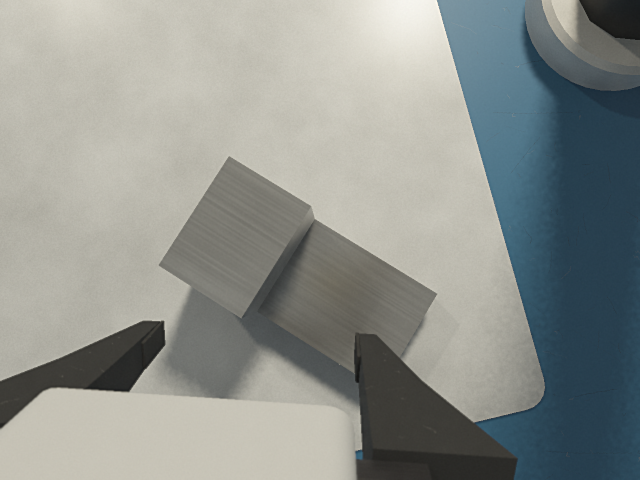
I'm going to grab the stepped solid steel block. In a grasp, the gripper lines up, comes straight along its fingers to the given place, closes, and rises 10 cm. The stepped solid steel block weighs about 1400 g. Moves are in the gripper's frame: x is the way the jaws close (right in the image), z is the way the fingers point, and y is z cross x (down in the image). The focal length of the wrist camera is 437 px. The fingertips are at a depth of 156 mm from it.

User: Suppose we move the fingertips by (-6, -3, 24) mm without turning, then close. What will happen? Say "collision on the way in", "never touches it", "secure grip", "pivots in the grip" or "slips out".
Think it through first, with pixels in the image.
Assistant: Open fingertips: (173, 297) and (338, 307)
Their height above the table: 52 mm
Way in: clear.
The fingers overlap it by 4 mm from their tips.
They meet a corner or a slope.
That's too steep for friction to hold.
Answer: slips out

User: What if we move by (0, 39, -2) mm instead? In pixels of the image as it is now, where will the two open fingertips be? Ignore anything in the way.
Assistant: (167, 429) and (347, 441)

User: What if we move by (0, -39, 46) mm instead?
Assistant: (201, 203) and (356, 211)
